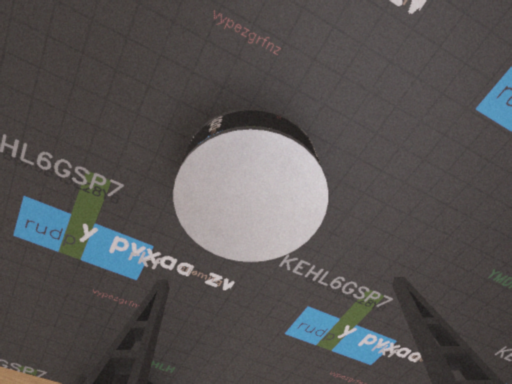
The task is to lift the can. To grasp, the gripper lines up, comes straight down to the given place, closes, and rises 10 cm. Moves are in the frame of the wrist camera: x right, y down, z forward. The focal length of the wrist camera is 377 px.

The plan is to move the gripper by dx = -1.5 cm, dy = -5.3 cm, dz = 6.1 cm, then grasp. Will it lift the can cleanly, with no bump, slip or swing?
Yes.

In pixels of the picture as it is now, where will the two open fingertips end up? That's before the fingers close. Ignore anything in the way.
[166, 164] and [326, 162]

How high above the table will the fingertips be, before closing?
2.0 cm

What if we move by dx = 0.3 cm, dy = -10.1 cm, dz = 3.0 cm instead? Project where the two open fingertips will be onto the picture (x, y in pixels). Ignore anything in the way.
[190, 59] and [377, 57]

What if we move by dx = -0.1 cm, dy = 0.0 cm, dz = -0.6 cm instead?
[162, 287] and [397, 285]

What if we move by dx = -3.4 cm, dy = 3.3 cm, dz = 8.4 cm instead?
[145, 303] and [289, 302]

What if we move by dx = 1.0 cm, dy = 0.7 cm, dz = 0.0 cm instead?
[194, 300] and [418, 297]

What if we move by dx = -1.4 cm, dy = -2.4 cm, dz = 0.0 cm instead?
[133, 223] and [357, 220]

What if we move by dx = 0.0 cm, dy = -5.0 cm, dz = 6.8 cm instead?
[195, 170] and [350, 168]

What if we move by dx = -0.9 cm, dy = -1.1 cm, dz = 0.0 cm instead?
[146, 256] and [370, 254]

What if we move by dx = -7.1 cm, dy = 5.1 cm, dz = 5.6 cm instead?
[63, 352] and [227, 350]
